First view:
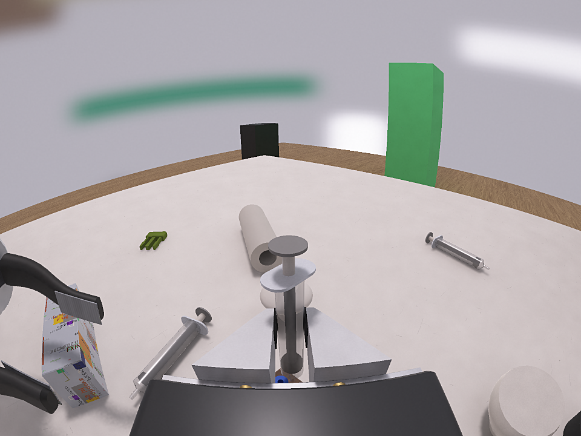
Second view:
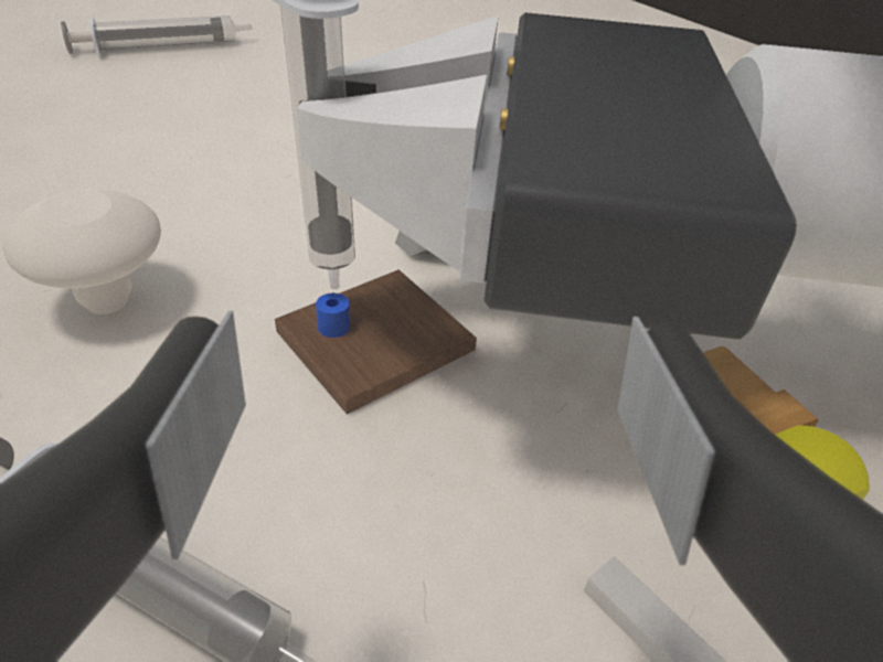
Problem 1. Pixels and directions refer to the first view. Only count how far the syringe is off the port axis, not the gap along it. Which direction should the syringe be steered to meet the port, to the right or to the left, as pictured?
It should be steered to the left.
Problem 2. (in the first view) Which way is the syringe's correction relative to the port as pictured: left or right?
Left
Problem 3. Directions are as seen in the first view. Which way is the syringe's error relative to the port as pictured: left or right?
Right
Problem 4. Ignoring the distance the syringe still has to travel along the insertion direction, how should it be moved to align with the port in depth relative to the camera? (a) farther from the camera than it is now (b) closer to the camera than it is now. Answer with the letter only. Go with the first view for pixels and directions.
b
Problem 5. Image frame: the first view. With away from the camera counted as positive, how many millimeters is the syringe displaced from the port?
0.8 mm
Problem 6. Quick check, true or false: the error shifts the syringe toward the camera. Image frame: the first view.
False
